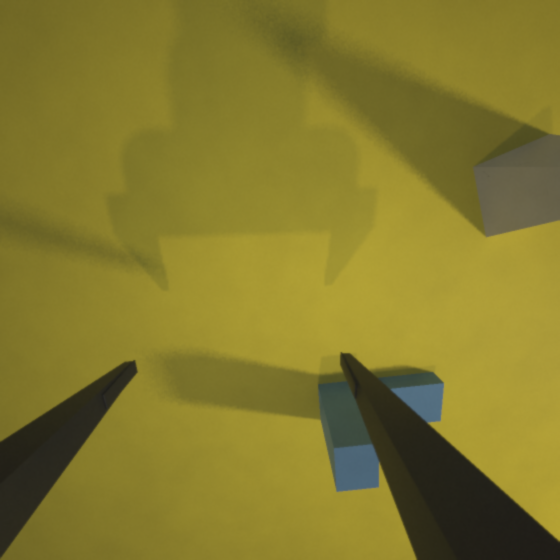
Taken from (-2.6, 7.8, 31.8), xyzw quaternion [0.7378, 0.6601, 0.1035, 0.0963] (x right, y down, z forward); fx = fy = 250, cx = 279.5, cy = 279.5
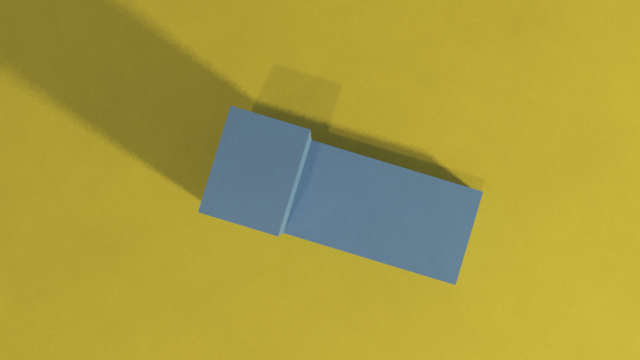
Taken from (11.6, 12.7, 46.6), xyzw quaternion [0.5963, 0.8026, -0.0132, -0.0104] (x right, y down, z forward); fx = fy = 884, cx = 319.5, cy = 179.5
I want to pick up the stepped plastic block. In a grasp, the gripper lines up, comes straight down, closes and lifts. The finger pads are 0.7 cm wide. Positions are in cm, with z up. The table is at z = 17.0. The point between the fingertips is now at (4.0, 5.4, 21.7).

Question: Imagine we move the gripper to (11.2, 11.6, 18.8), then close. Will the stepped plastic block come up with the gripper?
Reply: Yes

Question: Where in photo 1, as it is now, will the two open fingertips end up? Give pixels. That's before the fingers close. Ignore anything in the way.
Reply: (285, 424) and (426, 417)

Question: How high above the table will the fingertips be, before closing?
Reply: 1.8 cm

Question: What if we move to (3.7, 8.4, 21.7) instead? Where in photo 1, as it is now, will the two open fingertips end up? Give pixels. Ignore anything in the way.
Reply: (199, 352) and (403, 345)

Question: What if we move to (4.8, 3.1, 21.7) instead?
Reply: (92, 386) and (291, 378)

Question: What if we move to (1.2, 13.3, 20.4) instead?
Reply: (300, 279) and (493, 273)
